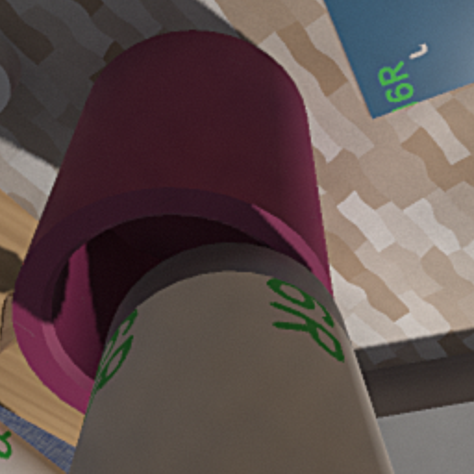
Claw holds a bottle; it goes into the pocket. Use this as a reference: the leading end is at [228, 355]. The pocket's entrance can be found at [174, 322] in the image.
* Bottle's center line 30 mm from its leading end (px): [229, 438]
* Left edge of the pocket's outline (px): [49, 316]
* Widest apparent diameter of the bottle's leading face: 224 px
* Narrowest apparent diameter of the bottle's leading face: 209 px
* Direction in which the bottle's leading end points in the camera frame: [-0.07, -0.12, 0.99]
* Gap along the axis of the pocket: 8.4 mm
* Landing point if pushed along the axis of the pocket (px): [228, 327]
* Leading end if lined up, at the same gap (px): [171, 349]

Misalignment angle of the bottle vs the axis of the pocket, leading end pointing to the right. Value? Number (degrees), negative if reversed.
-0.7

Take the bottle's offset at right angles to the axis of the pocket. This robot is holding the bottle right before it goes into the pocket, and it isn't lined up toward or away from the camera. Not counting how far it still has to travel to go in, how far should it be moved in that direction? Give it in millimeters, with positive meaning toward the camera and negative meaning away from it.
+1.0 mm

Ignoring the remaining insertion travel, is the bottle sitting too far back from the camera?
Yes.

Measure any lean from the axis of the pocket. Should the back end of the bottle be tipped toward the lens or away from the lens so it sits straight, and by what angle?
Away from the lens, 16.9°

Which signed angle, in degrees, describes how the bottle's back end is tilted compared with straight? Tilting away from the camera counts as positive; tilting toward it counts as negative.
-16.9°

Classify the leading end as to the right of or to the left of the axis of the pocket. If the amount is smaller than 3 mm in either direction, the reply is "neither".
Right
